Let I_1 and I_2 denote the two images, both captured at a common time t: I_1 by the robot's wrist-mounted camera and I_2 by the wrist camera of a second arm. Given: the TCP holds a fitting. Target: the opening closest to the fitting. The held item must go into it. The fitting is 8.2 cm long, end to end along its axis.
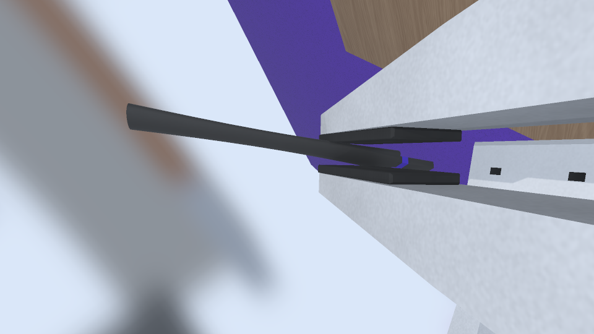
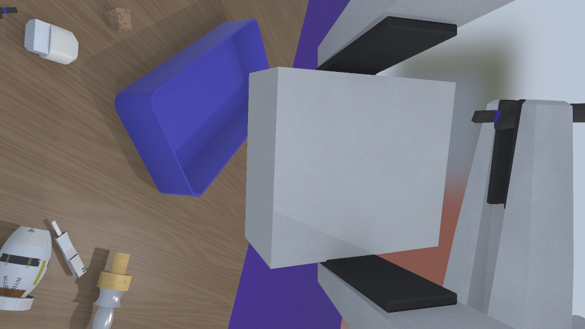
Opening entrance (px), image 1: (495, 171)
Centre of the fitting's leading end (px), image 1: (429, 167)
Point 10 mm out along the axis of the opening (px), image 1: (468, 165)
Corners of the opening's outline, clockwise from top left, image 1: (490, 167), (501, 167), (500, 175), (489, 174)
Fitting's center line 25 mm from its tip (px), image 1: (349, 153)
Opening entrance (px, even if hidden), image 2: (421, 122)
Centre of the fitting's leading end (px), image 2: (475, 116)
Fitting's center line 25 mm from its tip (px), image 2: (526, 115)
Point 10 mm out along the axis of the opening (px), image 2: (444, 123)
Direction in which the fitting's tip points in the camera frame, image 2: [-0.93, 0.08, -0.36]
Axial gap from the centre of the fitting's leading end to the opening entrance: 21.1 mm
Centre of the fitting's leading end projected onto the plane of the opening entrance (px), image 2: (426, 114)
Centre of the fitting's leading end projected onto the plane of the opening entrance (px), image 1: (487, 178)
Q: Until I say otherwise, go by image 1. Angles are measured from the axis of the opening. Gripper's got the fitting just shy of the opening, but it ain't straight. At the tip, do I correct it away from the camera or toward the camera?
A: Away
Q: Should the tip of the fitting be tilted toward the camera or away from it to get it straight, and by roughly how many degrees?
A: Away from the camera, 3°
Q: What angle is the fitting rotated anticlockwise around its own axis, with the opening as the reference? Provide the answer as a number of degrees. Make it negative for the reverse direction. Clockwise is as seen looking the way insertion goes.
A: 22
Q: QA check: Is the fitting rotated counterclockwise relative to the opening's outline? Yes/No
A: Yes
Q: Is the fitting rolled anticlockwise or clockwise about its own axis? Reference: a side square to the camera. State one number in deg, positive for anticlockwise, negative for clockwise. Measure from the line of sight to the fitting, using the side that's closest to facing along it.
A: 25
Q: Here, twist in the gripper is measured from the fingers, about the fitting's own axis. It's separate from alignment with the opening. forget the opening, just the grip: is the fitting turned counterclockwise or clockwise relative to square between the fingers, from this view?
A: counterclockwise
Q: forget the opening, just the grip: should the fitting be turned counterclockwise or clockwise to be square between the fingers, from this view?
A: clockwise
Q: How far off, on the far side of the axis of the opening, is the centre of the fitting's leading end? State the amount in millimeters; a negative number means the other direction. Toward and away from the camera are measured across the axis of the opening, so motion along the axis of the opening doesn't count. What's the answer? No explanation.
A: 2.3
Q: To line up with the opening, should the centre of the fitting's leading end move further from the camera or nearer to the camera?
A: Nearer
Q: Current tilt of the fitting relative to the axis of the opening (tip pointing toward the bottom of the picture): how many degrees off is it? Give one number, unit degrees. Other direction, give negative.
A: -1
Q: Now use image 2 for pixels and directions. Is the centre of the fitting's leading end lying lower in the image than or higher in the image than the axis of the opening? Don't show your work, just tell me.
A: Higher
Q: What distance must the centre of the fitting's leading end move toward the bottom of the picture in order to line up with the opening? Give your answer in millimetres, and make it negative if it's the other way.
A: 2.4
